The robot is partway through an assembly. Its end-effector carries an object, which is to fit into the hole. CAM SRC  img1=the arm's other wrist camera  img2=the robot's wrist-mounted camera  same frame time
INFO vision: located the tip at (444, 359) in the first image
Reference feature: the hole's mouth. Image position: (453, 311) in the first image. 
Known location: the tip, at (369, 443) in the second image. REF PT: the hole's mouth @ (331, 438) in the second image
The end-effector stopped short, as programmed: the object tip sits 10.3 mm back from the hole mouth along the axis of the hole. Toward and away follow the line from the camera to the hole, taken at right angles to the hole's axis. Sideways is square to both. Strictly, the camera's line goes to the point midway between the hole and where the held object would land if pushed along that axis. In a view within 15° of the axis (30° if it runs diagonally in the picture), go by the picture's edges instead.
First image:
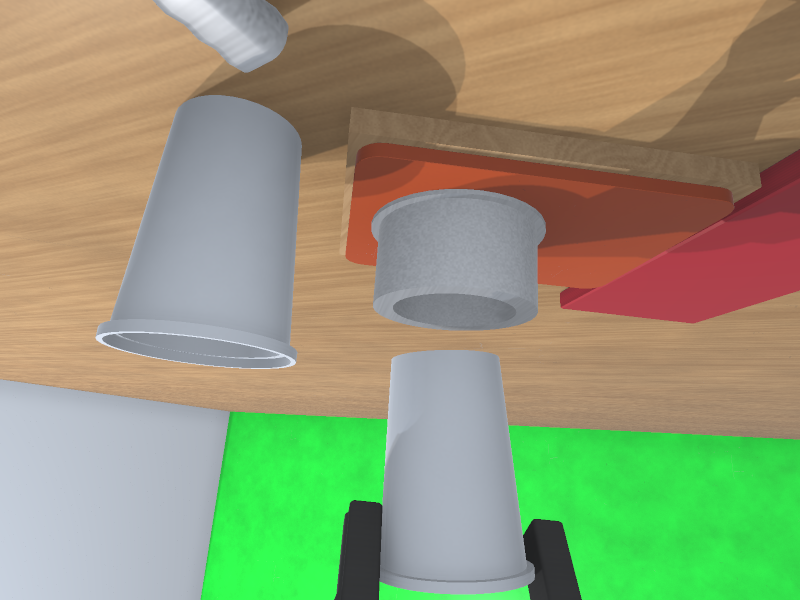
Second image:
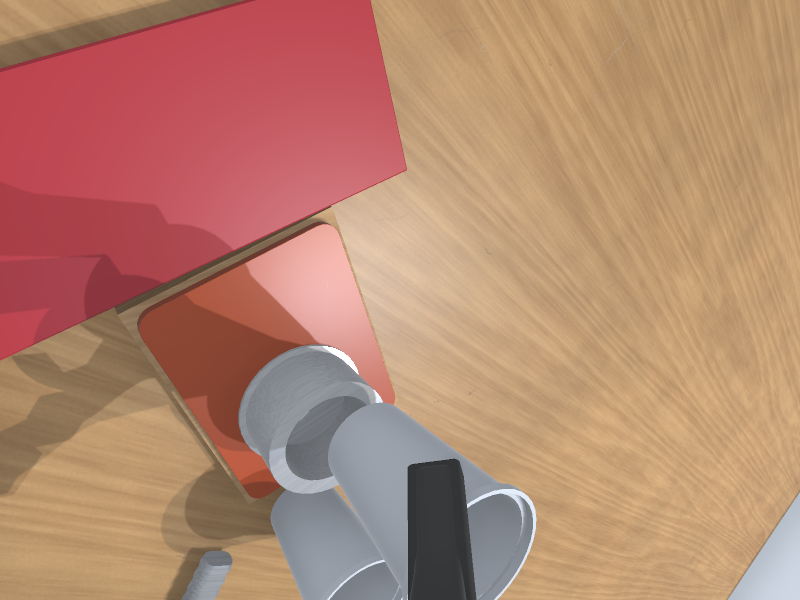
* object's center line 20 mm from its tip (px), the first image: (447, 443)
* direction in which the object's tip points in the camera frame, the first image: [0.00, -0.96, 0.28]
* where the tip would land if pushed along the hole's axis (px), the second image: (352, 424)
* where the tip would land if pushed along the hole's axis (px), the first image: (446, 319)
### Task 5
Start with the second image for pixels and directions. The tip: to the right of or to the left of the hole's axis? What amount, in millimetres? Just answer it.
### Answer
8 mm right
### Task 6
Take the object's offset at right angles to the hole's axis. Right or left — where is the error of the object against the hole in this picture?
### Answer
Right
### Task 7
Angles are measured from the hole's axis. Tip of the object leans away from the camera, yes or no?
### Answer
Yes
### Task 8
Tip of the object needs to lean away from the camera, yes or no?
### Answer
No
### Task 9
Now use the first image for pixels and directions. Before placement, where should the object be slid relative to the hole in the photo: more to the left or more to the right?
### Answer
It should be slid more to the right.
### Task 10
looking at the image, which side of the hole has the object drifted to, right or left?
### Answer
left
